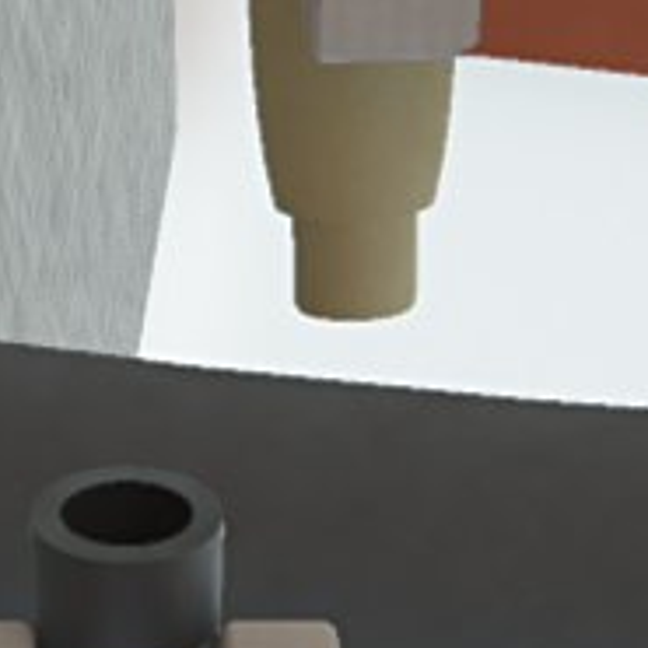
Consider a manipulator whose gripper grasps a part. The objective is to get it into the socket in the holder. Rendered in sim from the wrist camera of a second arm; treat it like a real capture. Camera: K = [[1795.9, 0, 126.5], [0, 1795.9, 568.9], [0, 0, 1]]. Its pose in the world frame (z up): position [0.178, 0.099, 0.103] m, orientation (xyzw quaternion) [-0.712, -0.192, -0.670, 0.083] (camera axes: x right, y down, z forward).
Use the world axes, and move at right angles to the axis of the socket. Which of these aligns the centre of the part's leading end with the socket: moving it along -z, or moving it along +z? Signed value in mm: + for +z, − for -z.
-14.8
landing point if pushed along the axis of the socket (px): (346, 432)
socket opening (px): (126, 512)
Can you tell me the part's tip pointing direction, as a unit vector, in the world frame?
[0.72, -0.68, 0.15]
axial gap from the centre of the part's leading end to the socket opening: 10.5 mm
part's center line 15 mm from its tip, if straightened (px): (369, 105)
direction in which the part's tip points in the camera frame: [0.06, 0.92, 0.40]
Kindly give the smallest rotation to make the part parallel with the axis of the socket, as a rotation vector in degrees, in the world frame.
[2, 4, 7]
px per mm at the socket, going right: 14.1
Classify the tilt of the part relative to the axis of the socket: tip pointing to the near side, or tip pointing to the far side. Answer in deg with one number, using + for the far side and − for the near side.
-8
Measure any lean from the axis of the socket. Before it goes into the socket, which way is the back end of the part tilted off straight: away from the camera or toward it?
The back end is tilted 8° away from the camera.
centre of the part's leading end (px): (355, 306)
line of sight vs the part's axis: 75°
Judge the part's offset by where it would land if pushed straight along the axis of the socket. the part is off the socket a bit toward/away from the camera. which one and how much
away, 13.5 mm
